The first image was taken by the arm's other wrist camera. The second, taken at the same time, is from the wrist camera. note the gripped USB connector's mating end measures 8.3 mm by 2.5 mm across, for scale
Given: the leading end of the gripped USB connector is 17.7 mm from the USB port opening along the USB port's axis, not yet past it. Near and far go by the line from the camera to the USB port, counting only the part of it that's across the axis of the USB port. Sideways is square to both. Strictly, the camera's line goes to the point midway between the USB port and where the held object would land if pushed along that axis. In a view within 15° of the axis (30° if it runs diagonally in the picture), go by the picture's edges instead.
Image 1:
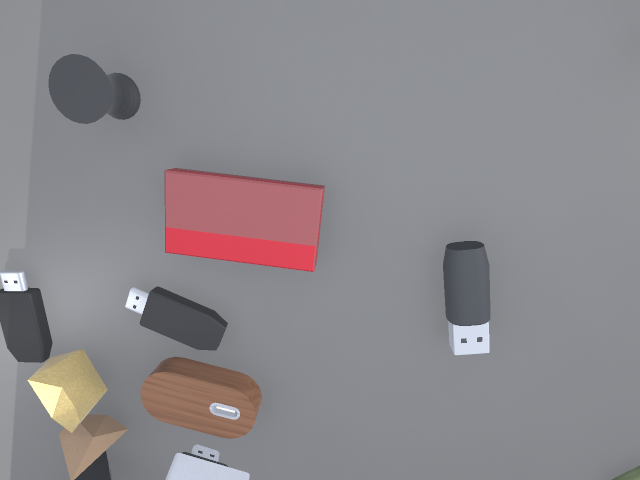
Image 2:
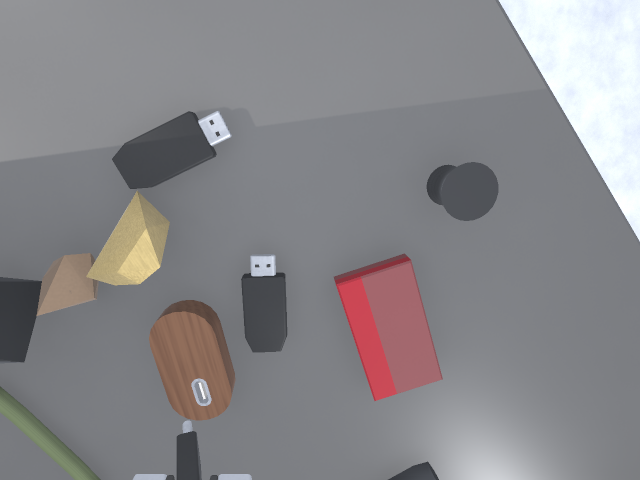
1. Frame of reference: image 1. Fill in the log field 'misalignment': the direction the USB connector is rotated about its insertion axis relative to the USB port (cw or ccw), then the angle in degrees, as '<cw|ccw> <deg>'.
cw 11

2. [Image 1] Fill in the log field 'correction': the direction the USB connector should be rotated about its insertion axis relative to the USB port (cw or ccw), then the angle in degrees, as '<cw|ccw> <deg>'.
ccw 11

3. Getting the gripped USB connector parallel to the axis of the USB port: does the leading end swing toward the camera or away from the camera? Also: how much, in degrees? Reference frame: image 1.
Toward, 15 degrees

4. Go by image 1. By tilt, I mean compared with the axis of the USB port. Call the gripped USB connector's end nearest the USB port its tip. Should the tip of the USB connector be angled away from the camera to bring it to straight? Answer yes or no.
no
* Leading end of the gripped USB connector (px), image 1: [206, 450]
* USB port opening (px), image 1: [224, 411]
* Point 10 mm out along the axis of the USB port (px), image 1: [214, 432]
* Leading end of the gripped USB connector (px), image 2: [188, 430]
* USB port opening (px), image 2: [201, 392]
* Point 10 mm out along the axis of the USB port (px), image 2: [194, 412]
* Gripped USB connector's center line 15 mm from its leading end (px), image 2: [189, 475]
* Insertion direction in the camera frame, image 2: [-0.07, -0.26, 0.96]
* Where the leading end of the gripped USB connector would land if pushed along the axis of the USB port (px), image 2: [201, 392]
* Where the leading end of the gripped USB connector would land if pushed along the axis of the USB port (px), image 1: [225, 411]

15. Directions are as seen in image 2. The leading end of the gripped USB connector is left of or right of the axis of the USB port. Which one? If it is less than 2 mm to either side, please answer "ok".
ok
